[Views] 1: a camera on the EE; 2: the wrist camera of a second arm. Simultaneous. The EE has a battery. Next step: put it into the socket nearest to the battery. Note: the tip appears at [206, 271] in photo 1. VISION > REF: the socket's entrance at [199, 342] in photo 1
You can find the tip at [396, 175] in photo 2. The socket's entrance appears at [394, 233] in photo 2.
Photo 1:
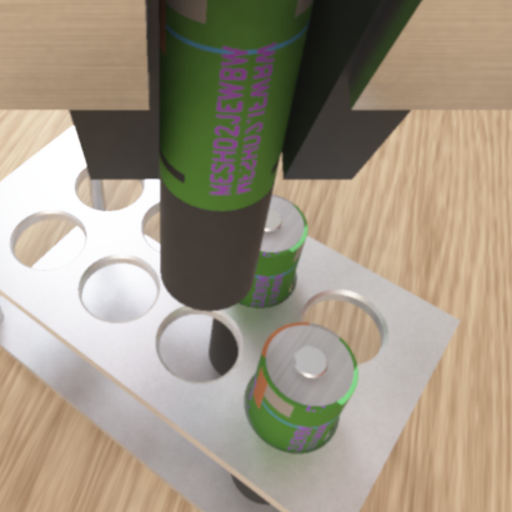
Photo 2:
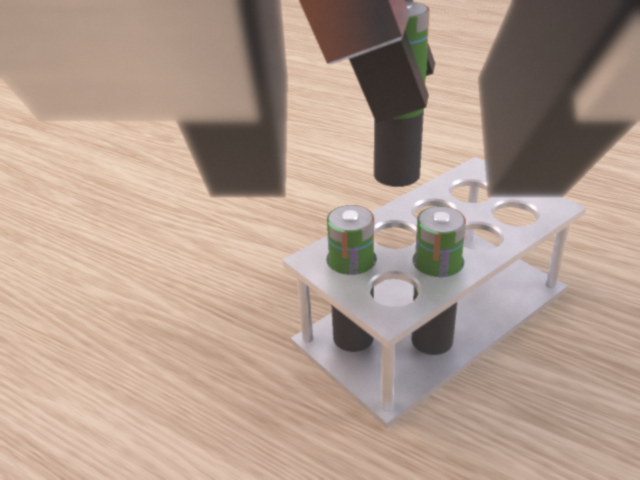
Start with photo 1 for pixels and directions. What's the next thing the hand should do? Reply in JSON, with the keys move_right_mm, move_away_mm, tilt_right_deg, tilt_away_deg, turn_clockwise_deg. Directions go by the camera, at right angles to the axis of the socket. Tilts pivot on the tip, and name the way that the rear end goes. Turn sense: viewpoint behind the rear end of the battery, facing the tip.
{"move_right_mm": 0.0, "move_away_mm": -0.2, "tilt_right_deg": 0, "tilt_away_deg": 0, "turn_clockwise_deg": 0}

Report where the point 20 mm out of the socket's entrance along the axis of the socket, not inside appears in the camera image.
[204, 296]

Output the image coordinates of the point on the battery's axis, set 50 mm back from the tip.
[229, 52]

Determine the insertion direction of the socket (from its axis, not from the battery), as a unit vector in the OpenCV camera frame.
[0.00, 0.63, 0.78]

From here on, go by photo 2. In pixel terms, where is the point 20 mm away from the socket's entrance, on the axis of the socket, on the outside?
[395, 194]

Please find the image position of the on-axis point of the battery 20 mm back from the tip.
[398, 129]

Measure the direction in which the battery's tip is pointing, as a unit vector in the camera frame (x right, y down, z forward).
[0.04, 0.80, 0.60]

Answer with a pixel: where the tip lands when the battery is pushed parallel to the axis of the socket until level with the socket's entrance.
[395, 234]

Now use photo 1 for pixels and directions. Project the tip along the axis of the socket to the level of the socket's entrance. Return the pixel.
[199, 341]

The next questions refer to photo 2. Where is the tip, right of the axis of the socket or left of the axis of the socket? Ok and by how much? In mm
right, 0.2 mm
